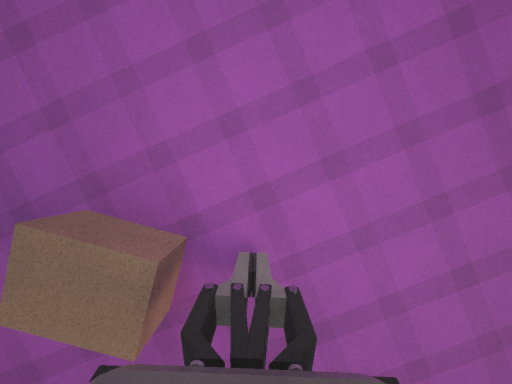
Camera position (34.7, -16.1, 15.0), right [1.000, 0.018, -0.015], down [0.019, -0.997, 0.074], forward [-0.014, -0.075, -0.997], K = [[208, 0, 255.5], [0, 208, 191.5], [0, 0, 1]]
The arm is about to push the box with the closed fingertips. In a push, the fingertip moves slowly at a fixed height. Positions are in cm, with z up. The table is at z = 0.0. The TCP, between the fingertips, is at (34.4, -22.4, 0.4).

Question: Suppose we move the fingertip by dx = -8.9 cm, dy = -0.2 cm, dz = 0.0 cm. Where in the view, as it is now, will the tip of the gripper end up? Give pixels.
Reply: (130, 264)

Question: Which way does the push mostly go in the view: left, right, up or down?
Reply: left

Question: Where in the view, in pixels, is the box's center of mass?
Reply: (106, 274)

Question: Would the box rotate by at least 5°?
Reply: No.
